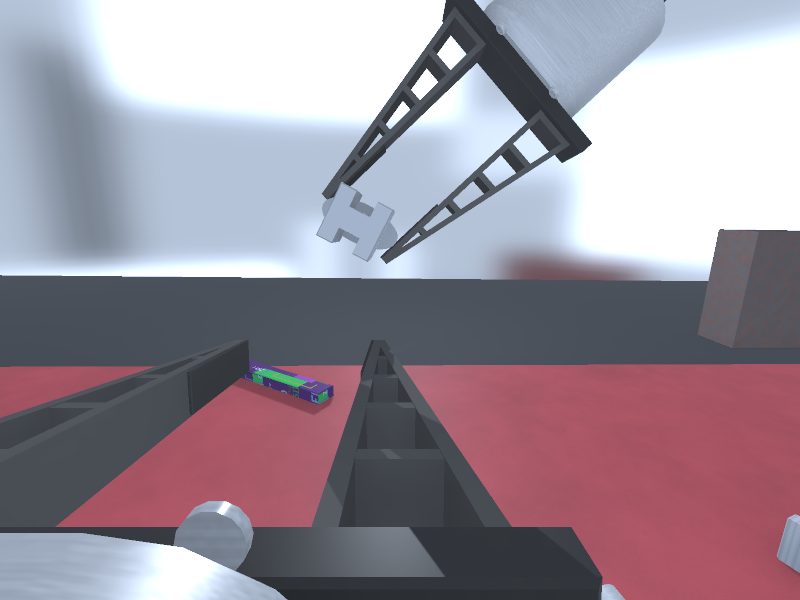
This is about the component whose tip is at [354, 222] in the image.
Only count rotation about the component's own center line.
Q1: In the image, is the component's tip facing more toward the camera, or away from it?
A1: Toward
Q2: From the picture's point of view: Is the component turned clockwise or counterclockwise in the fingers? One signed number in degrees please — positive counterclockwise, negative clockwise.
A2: 20
